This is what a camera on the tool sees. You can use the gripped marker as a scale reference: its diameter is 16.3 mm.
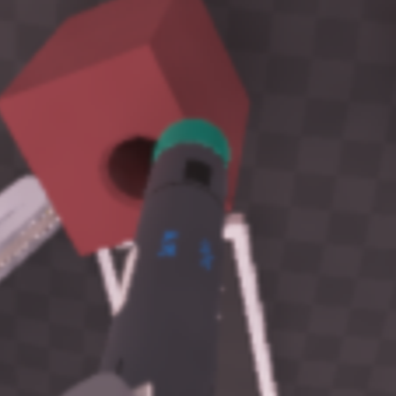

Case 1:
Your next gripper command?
Tilt the gripped marker's back end 3° to the left and 4° further from the camera, pivoting on its leading end. Move the gripped marker 9.3 mm to the left and 10.7 mm further from the camera. Then guide it straight in.
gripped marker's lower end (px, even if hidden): (193, 149)
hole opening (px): (142, 173)
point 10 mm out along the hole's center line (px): (133, 194)
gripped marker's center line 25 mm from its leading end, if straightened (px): (176, 205)
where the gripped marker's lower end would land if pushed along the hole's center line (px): (193, 147)
